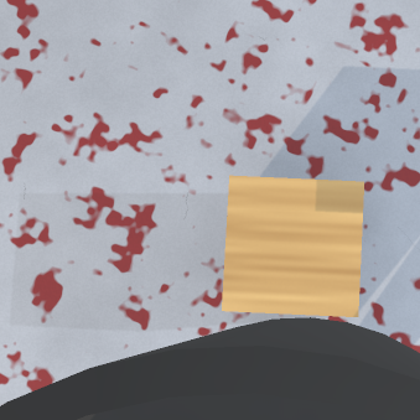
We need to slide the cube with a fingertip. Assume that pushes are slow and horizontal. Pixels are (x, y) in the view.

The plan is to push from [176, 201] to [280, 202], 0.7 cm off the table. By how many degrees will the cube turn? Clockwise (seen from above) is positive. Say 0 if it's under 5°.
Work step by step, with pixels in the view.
In the view, it goes mostly right.
The center of mass is at [297, 249]. Projected to the push's height, it's at [300, 252].
The push's line passes above the center of mass.
Pushing right, above the center of mass, turns it clockwise.
Answer: 19
